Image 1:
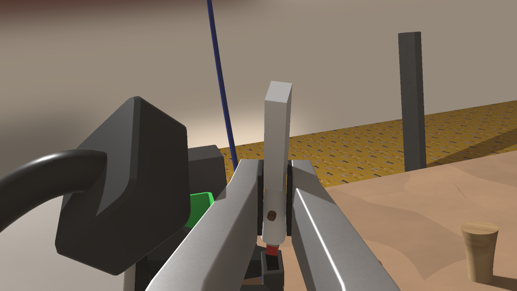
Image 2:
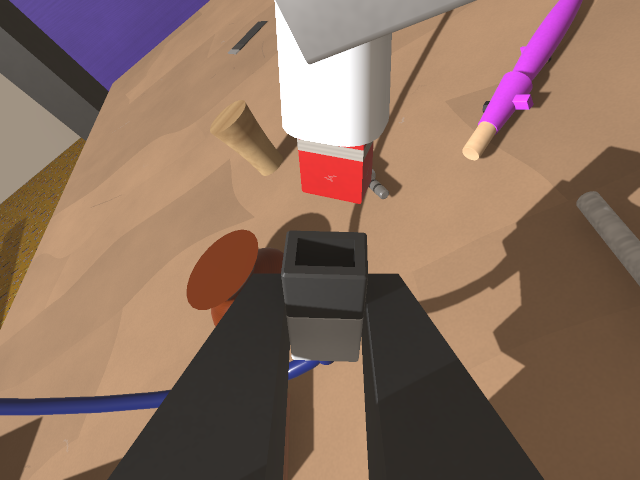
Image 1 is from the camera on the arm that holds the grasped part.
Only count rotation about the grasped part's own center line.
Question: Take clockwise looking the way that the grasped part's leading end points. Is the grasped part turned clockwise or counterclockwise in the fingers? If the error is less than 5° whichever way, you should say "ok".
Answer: Clockwise
